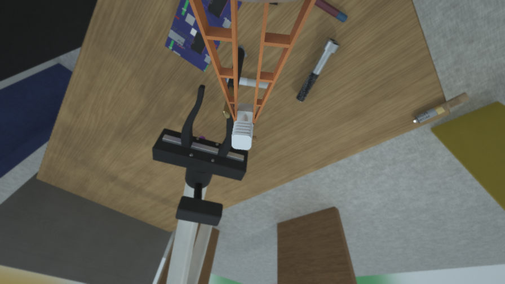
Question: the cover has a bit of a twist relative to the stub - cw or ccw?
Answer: cw
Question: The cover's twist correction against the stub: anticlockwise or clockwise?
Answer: The twist correction is anticlockwise.
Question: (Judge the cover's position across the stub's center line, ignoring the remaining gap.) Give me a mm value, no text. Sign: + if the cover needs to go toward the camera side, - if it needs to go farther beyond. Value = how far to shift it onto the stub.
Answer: -16
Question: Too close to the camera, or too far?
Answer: Too close.
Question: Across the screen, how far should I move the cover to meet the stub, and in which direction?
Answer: 19 mm to the left
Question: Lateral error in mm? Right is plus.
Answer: 19 mm
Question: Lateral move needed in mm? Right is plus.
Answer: -19 mm
